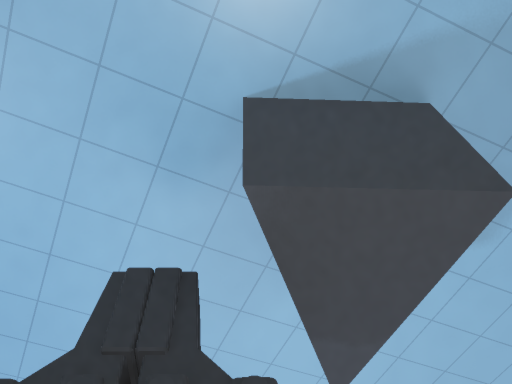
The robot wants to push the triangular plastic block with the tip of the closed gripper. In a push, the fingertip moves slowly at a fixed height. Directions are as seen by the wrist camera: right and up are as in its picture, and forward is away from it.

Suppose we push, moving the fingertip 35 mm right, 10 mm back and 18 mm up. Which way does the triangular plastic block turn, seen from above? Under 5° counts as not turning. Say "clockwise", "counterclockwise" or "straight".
clockwise

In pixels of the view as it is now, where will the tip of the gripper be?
(317, 216)

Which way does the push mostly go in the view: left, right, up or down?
right

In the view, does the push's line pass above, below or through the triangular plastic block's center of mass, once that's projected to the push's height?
Above it

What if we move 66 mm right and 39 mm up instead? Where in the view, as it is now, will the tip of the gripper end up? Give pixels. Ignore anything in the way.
(442, 122)
